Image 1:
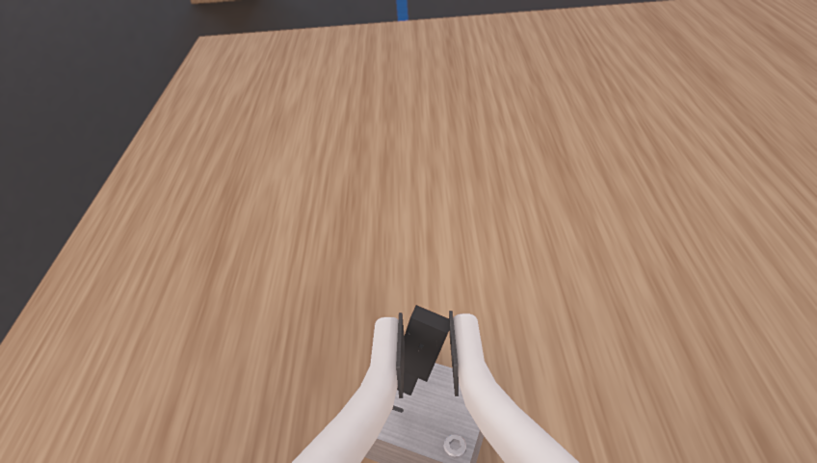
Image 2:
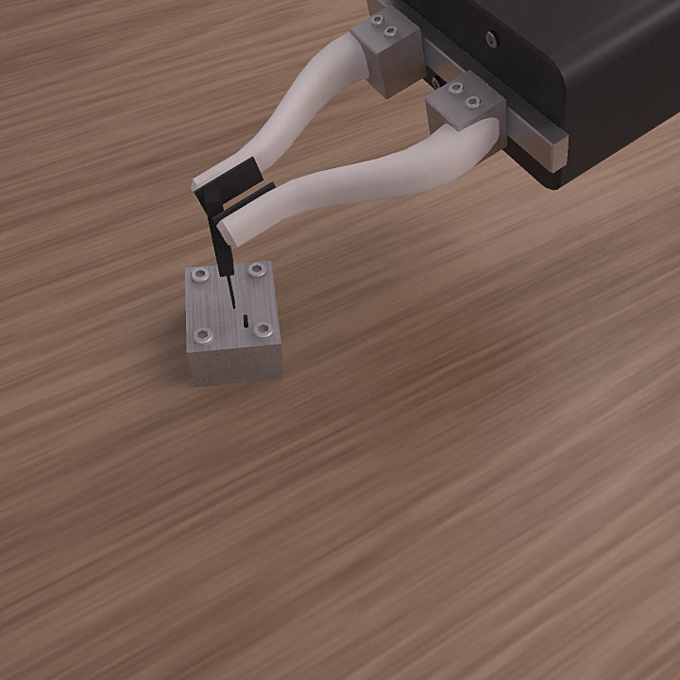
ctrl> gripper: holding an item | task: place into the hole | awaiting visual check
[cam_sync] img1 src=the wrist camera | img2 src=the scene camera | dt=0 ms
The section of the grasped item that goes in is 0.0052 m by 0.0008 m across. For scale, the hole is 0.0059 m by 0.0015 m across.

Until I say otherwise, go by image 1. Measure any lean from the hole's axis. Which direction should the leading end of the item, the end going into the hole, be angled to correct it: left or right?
right

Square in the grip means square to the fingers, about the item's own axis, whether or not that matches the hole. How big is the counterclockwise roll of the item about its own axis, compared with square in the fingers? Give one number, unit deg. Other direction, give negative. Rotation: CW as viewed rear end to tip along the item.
-21

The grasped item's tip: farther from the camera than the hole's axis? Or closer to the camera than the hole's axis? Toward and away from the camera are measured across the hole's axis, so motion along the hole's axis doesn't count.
Farther

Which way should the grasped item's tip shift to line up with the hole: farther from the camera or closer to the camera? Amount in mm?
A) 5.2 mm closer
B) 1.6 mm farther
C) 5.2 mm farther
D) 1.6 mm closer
D

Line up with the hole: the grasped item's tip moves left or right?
Left

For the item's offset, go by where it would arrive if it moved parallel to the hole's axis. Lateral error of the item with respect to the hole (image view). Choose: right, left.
Right

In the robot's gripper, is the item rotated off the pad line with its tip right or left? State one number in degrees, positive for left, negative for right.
14

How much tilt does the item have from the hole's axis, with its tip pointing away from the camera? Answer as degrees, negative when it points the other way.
4

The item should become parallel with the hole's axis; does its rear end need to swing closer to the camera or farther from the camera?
Farther

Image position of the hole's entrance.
(395, 408)

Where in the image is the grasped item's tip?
(404, 391)

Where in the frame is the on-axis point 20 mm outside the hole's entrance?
(389, 375)

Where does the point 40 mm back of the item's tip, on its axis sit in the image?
(431, 320)

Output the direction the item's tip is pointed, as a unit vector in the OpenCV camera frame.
[-0.19, 0.69, 0.70]

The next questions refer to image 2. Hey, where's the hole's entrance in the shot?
(245, 321)

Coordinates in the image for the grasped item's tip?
(234, 304)

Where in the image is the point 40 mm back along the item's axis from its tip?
(212, 196)

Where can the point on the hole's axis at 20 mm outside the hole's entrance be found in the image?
(241, 280)

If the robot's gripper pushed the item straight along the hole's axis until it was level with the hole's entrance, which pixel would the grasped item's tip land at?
(235, 316)

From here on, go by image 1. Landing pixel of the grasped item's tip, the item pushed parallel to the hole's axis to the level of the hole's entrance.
(405, 401)

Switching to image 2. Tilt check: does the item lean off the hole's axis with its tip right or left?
Right

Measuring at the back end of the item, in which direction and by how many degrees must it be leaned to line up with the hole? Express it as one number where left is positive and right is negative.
-3°
